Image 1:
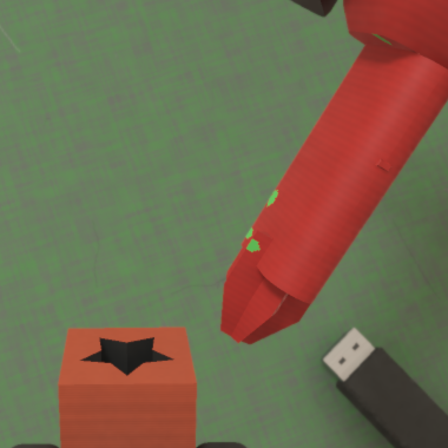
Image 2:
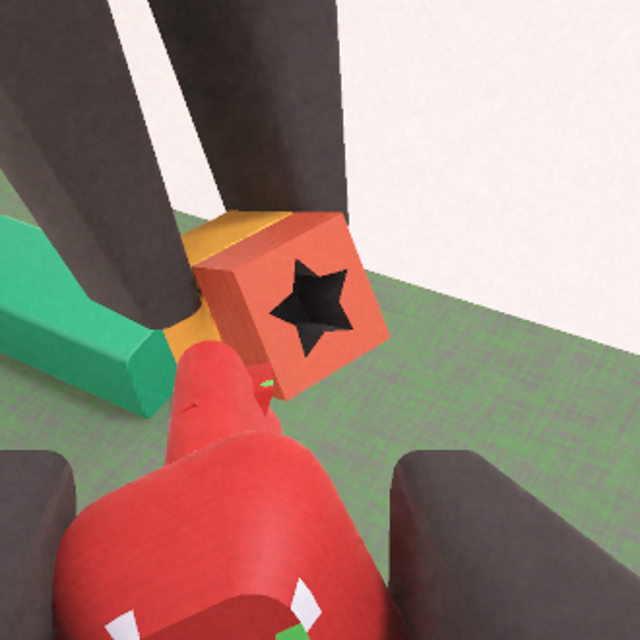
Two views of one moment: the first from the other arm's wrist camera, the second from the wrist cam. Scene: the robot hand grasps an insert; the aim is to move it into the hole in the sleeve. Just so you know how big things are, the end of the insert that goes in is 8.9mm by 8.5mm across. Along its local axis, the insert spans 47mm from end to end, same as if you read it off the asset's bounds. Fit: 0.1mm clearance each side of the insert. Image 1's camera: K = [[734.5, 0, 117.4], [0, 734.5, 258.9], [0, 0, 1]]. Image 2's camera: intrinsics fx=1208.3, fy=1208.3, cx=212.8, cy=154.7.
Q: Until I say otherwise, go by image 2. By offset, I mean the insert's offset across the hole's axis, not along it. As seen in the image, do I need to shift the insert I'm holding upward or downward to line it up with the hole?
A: upward
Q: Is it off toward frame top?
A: No
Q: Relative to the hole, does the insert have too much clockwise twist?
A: No.
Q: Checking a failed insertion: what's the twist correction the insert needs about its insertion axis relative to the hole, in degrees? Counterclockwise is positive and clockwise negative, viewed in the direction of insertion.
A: -6°
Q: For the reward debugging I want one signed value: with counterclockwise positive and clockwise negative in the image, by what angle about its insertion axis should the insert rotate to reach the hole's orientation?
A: -6°
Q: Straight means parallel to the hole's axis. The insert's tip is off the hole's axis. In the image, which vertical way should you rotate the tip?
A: Down
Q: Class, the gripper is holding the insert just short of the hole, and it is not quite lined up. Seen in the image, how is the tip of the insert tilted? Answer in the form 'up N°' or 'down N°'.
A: up 18°
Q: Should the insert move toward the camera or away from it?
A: away
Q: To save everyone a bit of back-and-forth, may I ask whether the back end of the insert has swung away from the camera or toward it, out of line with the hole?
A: Toward
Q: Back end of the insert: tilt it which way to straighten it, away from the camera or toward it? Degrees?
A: Away from the camera, 24°
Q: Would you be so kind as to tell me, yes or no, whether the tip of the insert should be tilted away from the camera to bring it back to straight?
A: No
